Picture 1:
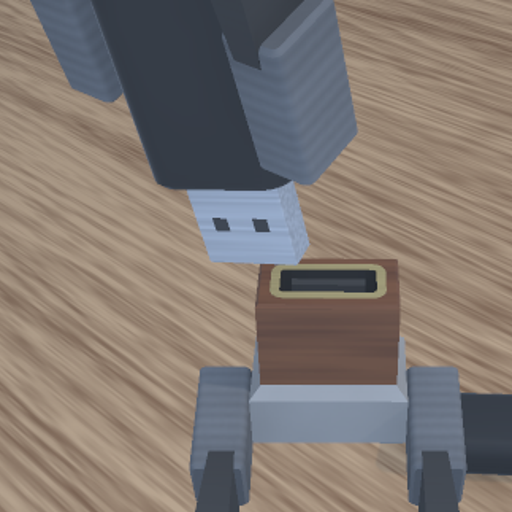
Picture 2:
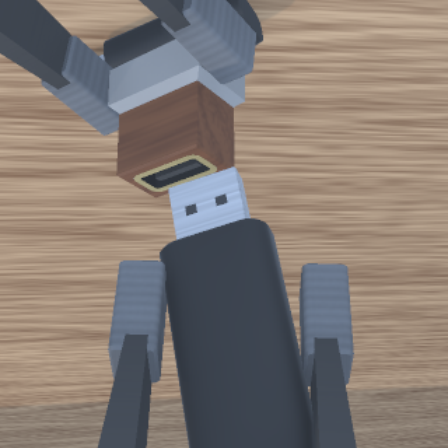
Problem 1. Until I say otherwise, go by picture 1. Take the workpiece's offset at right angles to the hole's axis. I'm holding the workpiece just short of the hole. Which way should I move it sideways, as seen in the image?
Right.
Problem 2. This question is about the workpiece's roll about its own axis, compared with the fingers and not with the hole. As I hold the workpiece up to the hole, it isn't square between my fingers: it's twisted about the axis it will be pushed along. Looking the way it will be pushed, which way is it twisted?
Counterclockwise
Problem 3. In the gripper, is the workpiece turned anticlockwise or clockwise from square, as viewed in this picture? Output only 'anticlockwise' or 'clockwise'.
anticlockwise
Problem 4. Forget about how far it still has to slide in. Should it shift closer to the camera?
No
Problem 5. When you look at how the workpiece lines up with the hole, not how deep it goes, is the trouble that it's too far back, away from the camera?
No
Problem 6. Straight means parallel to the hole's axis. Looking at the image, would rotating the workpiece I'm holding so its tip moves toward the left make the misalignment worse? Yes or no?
No
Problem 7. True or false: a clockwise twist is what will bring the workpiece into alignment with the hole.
False
